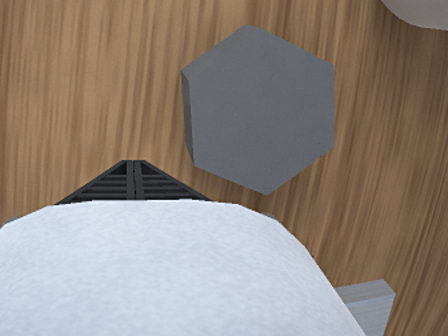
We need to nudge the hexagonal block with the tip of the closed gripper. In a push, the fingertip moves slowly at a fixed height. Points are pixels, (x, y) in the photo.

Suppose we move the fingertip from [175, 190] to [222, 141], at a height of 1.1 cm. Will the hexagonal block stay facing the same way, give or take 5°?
Yes.
